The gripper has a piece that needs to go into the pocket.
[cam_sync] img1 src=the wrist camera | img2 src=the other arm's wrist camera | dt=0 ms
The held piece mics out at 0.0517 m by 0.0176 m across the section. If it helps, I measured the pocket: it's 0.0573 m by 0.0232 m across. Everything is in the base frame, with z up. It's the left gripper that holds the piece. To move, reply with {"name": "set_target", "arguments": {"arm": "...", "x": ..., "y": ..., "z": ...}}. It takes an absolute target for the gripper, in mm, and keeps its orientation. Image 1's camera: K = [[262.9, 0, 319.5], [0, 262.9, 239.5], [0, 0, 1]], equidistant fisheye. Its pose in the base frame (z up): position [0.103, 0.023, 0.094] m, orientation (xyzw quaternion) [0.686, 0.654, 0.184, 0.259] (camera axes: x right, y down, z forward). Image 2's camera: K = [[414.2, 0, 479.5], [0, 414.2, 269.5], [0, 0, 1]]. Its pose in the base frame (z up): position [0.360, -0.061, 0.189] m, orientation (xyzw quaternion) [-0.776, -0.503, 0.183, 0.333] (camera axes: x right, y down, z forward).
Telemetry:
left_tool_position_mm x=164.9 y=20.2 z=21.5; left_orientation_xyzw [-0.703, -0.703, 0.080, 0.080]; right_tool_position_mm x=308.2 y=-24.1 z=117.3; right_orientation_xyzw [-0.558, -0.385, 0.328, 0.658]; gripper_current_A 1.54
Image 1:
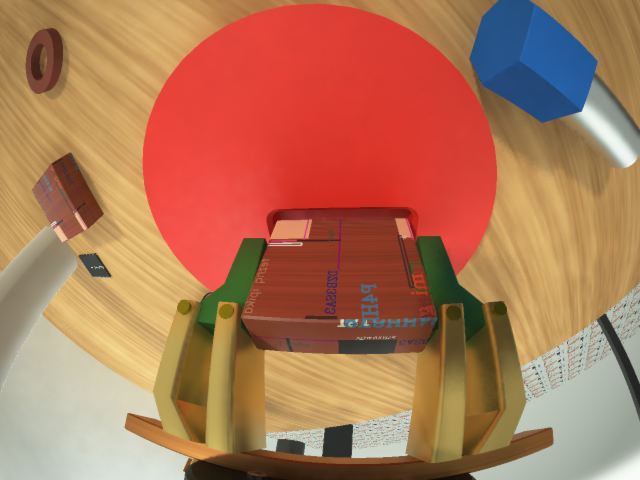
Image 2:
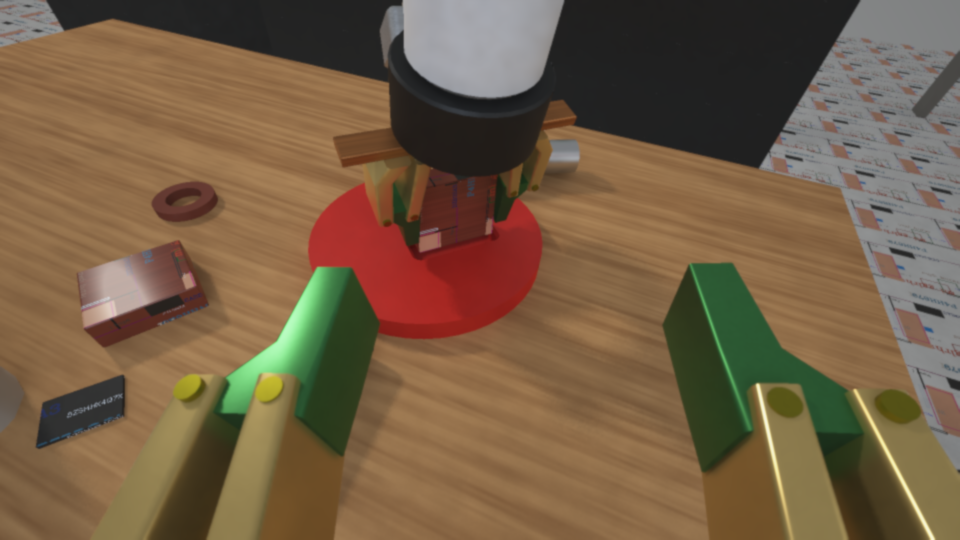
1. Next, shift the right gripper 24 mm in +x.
{"name": "set_target", "arguments": {"arm": "right", "x": 332.2, "y": -24.1, "z": 117.3}}
